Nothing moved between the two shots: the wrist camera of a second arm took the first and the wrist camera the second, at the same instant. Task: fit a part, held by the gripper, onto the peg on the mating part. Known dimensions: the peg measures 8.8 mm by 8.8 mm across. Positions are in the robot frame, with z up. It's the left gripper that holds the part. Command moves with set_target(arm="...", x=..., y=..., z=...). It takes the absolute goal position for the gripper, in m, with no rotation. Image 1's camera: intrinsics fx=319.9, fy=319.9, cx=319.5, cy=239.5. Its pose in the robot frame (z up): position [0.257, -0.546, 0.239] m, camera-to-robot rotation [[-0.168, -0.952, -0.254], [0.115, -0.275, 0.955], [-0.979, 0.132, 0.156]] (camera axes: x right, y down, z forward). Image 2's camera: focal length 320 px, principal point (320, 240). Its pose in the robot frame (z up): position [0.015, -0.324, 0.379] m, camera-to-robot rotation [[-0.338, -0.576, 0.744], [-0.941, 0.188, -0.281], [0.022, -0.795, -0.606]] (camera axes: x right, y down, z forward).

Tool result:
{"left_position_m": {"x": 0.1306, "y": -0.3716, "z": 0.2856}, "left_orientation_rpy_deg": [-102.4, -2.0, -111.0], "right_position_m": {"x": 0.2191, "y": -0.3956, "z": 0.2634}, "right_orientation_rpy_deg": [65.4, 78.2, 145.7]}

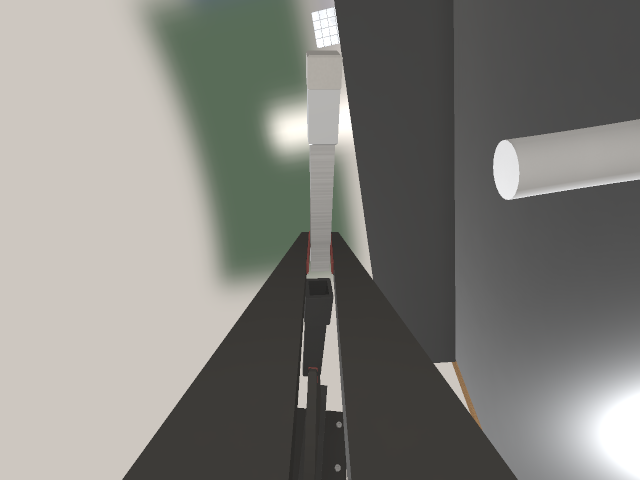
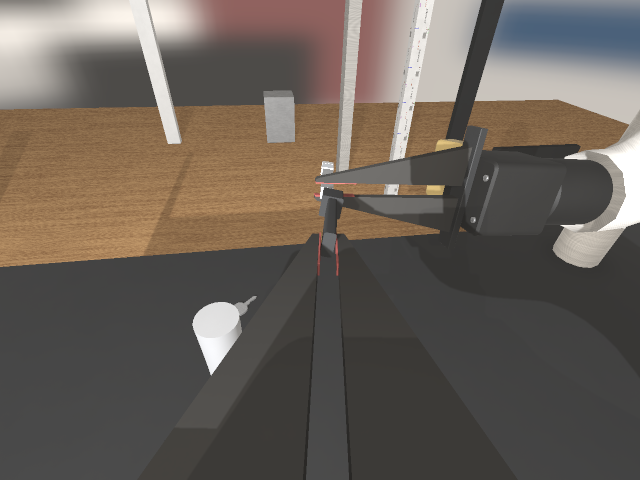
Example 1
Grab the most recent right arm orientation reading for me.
[65.4, 78.2, 145.7]
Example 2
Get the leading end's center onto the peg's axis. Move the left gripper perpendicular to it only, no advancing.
set_target(arm="left", x=0.1319, y=-0.3682, z=0.2854)
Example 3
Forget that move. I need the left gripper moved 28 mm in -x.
set_target(arm="left", x=0.1026, y=-0.3716, z=0.2856)
